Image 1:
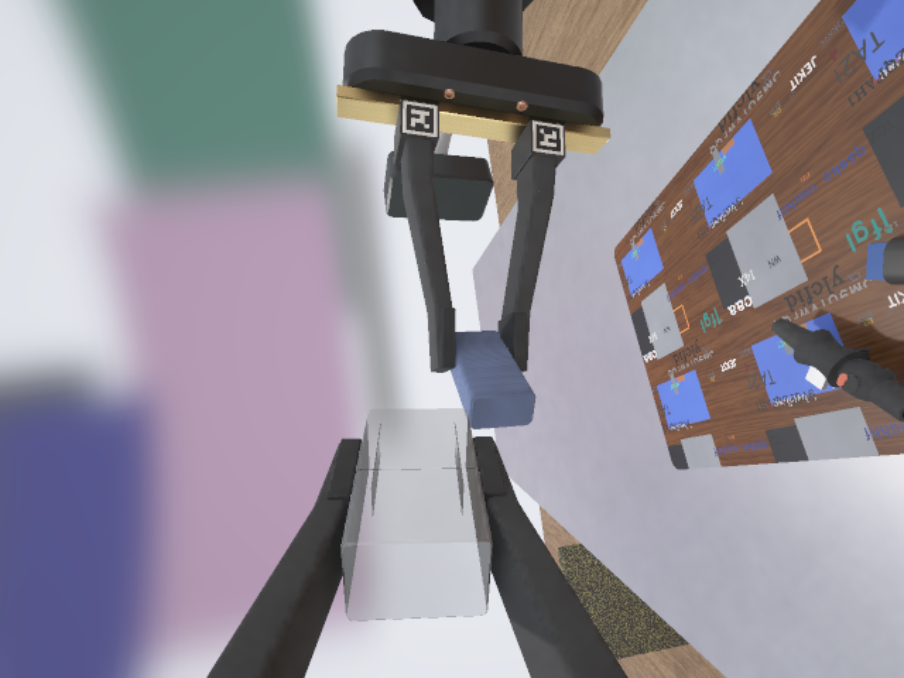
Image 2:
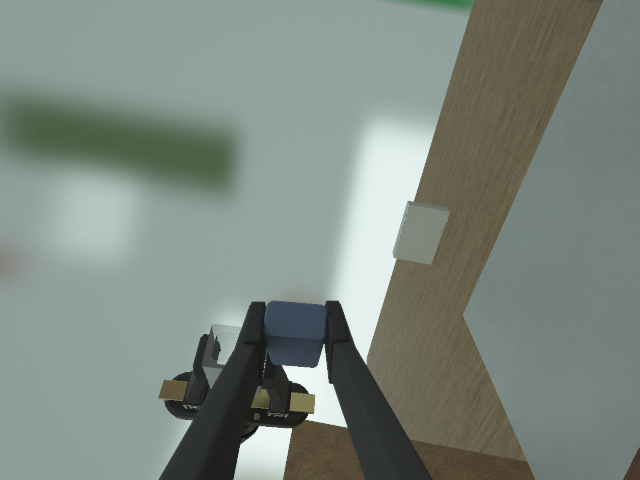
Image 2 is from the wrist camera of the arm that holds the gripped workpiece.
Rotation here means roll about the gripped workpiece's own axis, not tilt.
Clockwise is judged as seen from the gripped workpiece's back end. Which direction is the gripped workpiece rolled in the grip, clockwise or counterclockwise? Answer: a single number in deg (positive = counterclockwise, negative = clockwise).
-6
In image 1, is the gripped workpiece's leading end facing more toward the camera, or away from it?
Toward
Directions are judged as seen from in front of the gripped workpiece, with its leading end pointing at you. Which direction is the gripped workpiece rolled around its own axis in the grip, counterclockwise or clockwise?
Counterclockwise
